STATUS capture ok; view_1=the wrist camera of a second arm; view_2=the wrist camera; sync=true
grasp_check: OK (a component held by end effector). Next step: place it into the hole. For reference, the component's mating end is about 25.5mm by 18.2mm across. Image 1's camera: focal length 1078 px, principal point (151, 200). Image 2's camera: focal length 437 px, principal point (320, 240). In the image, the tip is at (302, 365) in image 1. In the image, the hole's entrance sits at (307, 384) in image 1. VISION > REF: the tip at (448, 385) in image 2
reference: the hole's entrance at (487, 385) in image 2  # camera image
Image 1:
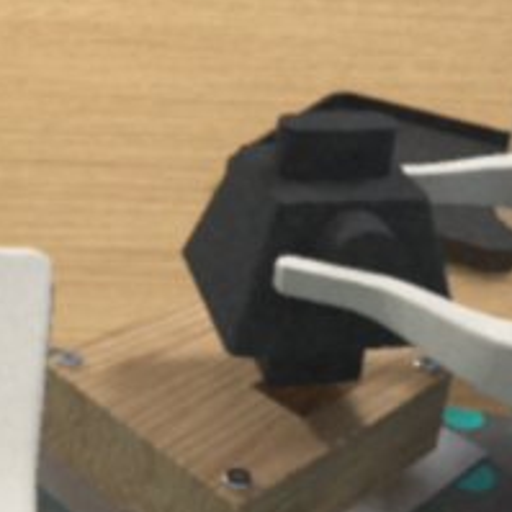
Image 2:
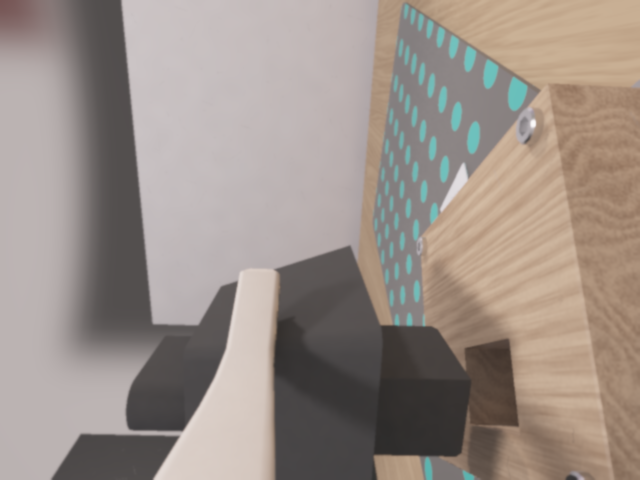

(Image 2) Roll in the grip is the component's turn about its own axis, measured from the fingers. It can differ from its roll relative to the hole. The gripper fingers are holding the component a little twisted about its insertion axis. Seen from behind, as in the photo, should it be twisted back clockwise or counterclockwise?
Clockwise
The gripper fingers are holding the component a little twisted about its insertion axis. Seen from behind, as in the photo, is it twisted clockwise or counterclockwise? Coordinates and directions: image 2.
Counterclockwise
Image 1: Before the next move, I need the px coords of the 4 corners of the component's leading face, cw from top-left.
(248, 349), (334, 344), (357, 382), (266, 388)
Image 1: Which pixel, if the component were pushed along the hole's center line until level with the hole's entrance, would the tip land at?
(298, 389)
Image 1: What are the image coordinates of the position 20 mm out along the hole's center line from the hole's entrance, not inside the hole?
(317, 320)
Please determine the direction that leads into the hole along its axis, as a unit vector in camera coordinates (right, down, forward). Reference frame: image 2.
[1.00, 0.04, 0.03]
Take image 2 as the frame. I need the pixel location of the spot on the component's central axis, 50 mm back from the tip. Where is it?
(233, 379)
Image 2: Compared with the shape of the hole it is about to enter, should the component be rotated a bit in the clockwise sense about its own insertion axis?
No
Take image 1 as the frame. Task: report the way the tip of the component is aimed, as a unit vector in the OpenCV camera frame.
[-0.06, 0.90, 0.43]
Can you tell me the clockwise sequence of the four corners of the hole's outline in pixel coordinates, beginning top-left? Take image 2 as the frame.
(464, 347), (509, 338), (520, 436), (470, 424)
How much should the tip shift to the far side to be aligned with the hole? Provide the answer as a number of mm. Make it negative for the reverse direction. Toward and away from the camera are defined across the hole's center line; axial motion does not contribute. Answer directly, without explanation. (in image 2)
-4.0
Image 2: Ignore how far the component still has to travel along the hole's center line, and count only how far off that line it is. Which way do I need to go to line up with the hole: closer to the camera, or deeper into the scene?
Closer to the camera.
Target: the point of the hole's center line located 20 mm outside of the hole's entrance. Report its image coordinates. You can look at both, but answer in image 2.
(399, 383)
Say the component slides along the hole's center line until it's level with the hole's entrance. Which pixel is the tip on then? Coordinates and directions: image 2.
(481, 386)
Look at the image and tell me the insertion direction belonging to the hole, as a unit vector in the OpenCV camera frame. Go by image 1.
[-0.06, 0.90, 0.43]
